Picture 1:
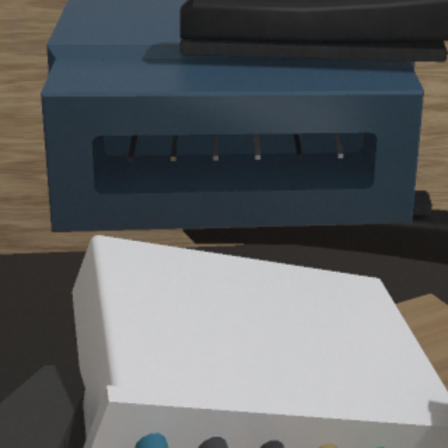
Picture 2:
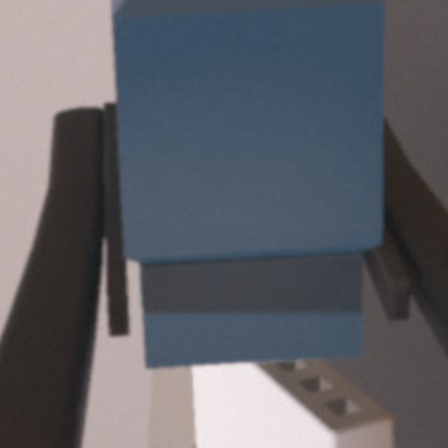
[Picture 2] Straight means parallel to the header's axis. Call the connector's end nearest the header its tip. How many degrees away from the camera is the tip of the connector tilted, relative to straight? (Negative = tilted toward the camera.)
12°
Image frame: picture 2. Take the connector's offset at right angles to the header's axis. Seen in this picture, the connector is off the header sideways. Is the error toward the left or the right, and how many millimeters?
Toward the right, 6.7 mm
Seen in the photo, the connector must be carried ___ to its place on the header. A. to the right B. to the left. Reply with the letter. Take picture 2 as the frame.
B
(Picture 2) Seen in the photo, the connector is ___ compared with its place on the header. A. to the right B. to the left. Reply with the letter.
A
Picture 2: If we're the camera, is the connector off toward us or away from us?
away from us
